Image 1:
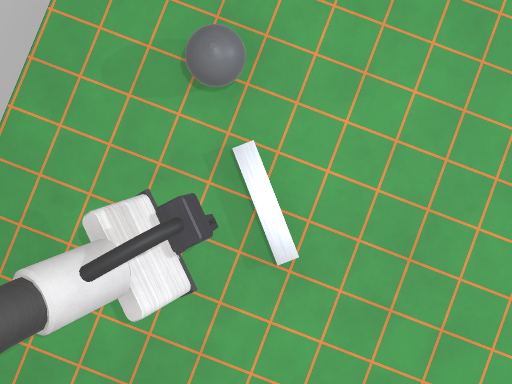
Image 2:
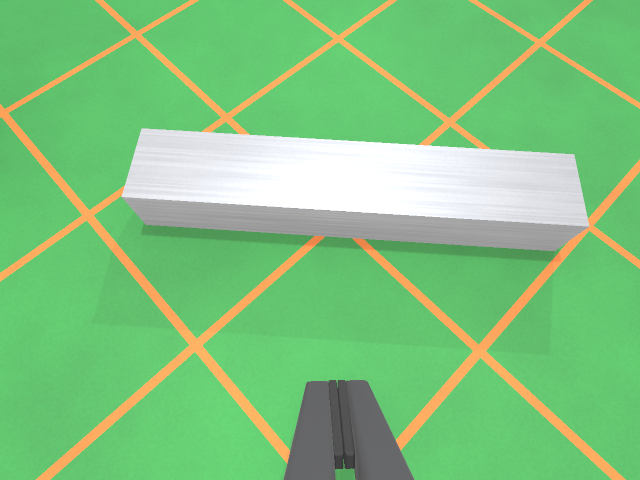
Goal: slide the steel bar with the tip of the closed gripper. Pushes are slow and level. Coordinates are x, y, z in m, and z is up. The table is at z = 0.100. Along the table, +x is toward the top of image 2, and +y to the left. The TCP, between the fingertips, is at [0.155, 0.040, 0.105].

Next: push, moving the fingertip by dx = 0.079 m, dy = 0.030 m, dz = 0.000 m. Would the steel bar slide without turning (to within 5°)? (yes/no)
no
